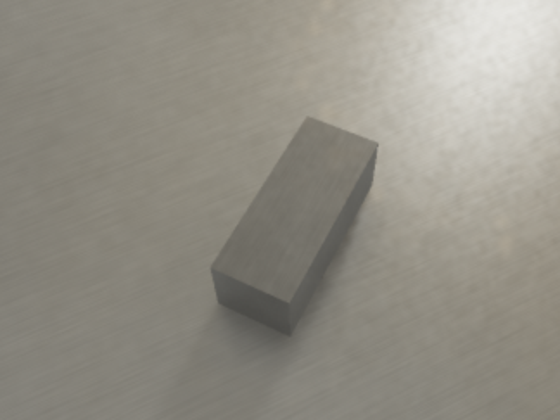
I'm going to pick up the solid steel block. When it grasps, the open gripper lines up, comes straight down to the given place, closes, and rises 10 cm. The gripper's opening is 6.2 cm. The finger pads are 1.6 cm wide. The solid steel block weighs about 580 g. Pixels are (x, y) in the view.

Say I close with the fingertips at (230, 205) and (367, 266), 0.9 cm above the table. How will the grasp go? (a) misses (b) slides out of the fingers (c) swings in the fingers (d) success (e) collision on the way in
d
